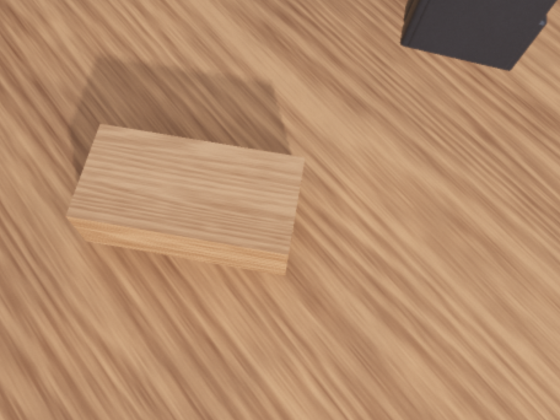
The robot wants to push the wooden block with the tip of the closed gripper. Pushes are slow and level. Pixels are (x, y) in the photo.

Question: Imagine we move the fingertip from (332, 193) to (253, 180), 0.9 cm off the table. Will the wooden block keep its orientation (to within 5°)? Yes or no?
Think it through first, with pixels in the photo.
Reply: In the photo, it goes mostly left.
The center of mass is at (192, 200). Projected to the push's height, it's at (194, 205).
The push's line passes above the center of mass.
Pushing left, above the center of mass, turns it counterclockwise.
Answer: No
